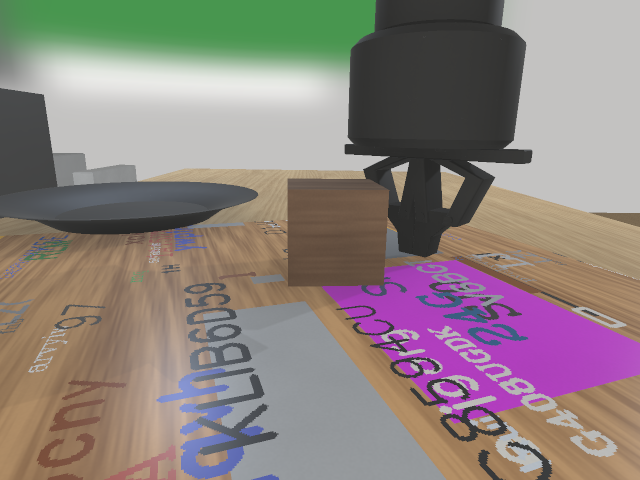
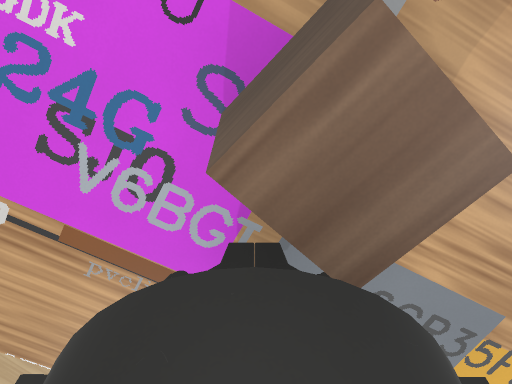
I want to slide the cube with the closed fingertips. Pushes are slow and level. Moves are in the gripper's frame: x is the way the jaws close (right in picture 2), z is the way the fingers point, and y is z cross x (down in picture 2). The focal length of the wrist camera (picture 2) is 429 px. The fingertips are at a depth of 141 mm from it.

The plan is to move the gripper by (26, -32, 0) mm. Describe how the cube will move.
It slides, and turns counterclockwise by about 40° (seen from above).

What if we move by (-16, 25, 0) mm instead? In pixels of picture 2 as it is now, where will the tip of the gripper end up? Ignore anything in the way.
(209, 317)

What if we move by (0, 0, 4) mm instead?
(254, 252)
